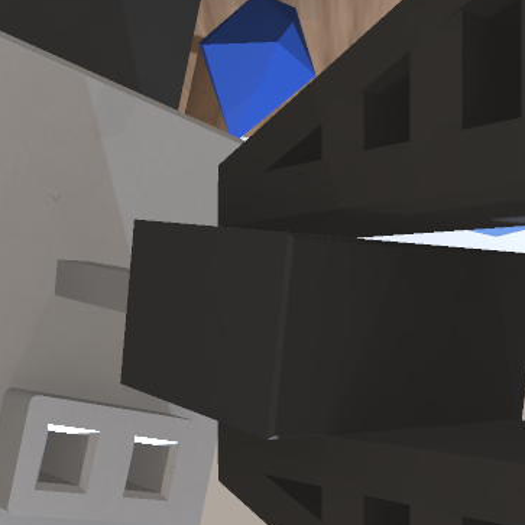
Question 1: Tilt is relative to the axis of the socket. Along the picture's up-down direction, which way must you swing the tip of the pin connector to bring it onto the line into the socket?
Downward
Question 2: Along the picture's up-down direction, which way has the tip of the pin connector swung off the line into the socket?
Upward
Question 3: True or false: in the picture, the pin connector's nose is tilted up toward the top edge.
True
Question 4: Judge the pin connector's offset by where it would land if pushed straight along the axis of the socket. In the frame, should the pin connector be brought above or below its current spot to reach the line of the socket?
Below
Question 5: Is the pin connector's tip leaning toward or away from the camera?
It's leaning away from the camera.
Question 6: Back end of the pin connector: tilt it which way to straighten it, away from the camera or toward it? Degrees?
Away from the camera, 7°
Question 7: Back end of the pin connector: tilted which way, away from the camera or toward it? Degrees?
Toward the camera, 7°
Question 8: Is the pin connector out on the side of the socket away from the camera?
No
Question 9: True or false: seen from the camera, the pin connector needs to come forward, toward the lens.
False
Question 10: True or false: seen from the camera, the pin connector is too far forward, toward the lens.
True
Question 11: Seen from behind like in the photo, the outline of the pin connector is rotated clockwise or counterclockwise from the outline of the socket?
counterclockwise
